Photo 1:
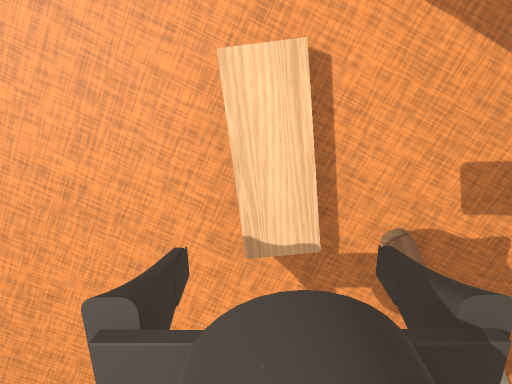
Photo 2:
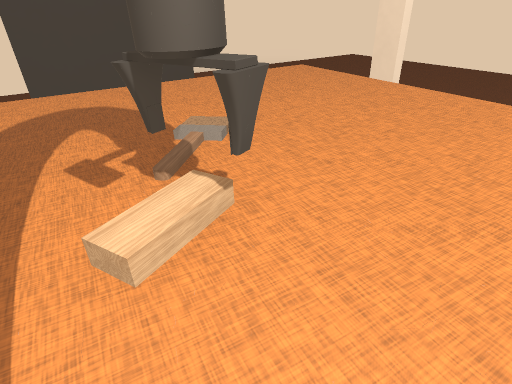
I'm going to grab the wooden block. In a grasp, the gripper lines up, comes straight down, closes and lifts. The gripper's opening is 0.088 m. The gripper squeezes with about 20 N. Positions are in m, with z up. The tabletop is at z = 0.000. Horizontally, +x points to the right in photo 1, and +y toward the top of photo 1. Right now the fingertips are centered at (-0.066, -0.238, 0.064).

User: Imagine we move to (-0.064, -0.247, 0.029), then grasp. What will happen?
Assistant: The fingers miss it, and close on air.

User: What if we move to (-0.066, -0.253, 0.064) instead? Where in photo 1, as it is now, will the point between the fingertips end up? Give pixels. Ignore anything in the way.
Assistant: (281, 288)

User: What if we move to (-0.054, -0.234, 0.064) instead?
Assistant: (307, 251)

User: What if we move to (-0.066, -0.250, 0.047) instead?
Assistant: (279, 264)

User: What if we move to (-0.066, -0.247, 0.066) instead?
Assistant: (282, 278)
